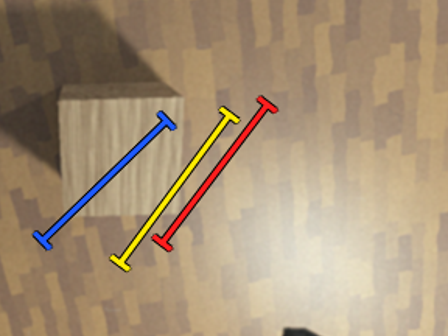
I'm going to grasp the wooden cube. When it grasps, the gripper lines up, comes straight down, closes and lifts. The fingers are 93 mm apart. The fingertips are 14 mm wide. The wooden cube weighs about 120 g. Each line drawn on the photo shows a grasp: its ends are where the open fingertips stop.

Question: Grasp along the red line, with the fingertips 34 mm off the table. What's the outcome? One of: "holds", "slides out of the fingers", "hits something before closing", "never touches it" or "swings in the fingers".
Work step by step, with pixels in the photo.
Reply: Open fingertips: (162, 242) and (267, 104)
Way in: clear.
Between the pads: nothing. They close 5 mm to the side of it.
Answer: never touches it
